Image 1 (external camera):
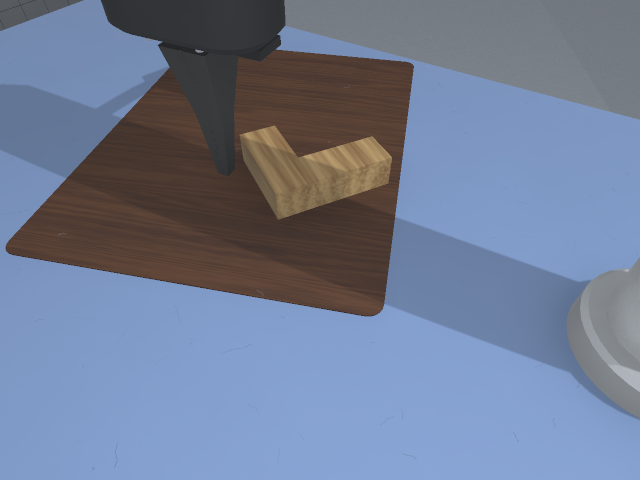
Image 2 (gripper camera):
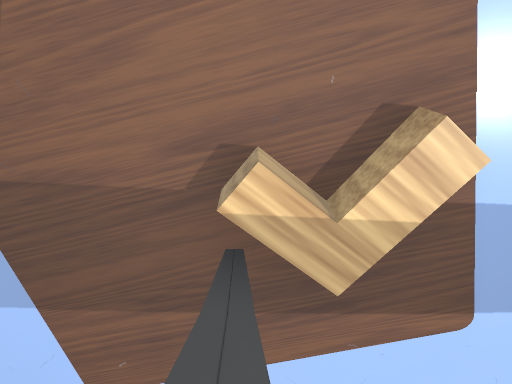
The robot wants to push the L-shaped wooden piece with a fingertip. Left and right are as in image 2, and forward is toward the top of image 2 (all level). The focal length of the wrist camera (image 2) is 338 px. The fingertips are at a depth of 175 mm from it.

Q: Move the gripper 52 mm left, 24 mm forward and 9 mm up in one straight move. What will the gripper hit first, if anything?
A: Nothing

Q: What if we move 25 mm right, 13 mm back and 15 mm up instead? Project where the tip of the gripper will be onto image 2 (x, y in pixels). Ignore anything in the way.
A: (283, 293)

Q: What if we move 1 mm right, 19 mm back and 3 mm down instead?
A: (237, 281)

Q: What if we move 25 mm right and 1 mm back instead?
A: (284, 256)
